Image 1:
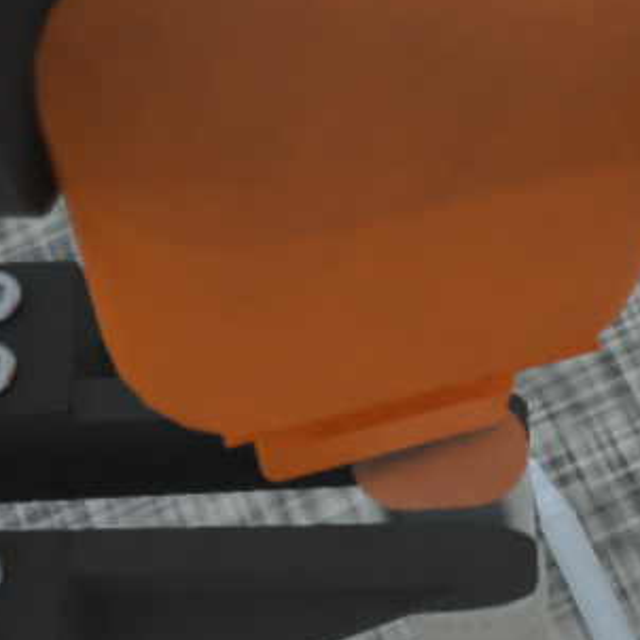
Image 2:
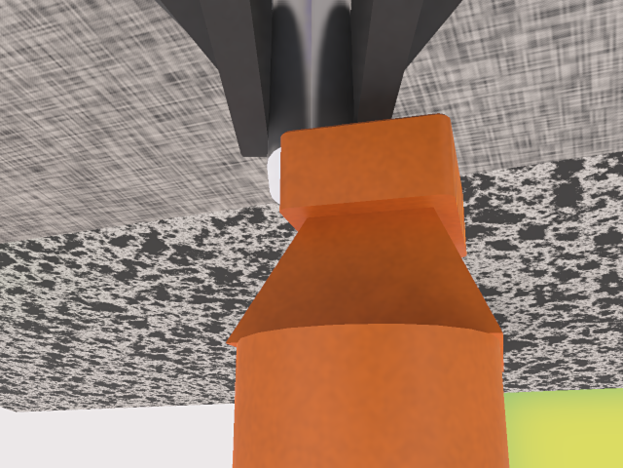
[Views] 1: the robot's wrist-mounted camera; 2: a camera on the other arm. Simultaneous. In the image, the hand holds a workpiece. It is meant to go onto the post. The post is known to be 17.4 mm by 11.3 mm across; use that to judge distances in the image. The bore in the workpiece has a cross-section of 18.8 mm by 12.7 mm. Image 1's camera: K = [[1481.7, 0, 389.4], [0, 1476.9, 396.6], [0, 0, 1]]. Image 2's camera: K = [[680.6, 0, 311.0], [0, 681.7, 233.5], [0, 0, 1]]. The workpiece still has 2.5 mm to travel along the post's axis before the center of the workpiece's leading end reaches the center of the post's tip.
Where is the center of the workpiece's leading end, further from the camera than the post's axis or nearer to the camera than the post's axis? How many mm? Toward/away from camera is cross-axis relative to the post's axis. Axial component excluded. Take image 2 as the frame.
Nearer, 6.7 mm

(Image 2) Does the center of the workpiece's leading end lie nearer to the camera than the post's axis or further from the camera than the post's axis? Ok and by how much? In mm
Nearer, 6.7 mm

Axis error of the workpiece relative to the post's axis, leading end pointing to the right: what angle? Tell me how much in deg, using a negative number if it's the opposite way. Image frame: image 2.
1

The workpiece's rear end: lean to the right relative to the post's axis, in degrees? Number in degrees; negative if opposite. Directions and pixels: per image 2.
-1

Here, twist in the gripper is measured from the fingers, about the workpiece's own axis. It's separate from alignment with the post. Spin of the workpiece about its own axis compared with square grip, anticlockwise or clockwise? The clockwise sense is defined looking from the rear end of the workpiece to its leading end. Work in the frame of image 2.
Anticlockwise

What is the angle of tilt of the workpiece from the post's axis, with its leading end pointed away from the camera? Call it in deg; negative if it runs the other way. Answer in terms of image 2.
-10

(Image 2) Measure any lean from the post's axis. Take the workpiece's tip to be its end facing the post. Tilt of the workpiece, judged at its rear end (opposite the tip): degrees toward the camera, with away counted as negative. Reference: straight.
-10°

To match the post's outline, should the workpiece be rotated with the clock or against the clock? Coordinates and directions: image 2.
with

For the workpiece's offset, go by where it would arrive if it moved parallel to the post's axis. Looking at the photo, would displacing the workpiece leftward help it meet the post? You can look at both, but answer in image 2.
Yes

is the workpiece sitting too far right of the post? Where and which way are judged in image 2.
yes

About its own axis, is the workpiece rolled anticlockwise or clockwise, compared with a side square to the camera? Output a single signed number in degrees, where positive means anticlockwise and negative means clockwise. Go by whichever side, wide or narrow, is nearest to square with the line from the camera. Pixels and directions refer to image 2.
9
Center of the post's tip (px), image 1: [439, 452]
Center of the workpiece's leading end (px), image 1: [361, 370]
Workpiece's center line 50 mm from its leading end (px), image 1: [395, 85]
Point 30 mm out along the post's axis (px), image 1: [408, 328]
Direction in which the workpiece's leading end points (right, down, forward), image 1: [-0.06, 0.37, 0.93]
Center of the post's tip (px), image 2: [311, 179]
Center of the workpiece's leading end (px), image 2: [380, 165]
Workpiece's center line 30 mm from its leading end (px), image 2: [387, 425]
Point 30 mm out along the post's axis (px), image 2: [311, 409]
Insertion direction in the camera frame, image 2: [0.00, -0.89, 0.46]
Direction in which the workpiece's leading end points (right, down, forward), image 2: [0.00, -0.95, 0.30]
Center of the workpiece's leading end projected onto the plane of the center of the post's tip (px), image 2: [379, 147]
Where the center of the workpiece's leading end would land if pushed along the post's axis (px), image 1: [364, 379]
